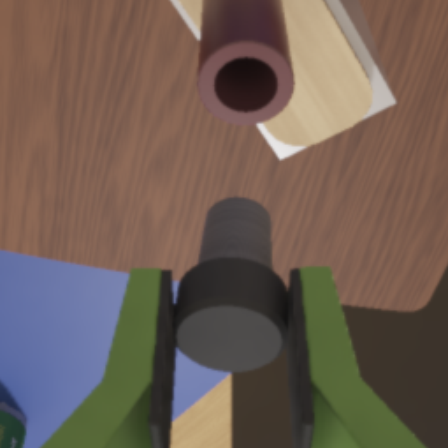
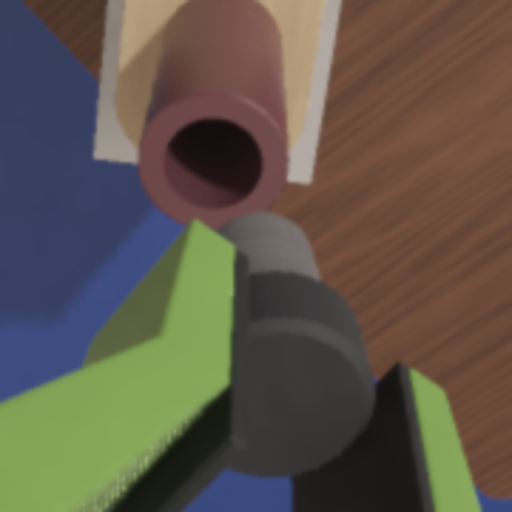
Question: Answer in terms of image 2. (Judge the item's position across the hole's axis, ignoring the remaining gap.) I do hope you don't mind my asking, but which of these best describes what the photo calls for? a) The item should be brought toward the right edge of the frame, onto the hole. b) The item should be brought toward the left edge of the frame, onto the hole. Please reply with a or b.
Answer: b

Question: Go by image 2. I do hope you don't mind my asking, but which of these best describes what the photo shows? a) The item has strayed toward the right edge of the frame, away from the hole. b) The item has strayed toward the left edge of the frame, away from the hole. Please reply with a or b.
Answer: a

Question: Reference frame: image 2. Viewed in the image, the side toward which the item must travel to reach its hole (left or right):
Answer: Left

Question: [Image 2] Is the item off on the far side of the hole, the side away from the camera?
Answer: No

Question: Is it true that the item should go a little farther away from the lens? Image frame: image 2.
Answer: Yes

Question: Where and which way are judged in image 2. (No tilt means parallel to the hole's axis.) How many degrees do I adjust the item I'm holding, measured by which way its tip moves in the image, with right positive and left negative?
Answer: 4°

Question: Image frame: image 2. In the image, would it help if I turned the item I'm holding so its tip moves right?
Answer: Yes
